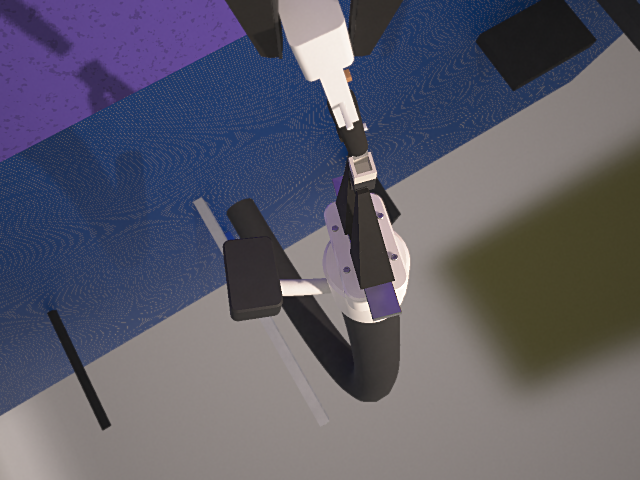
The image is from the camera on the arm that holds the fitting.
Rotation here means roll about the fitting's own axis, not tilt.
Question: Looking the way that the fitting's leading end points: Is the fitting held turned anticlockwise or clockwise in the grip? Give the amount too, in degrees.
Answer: 16° anticlockwise

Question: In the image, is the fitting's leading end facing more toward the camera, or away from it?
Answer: away
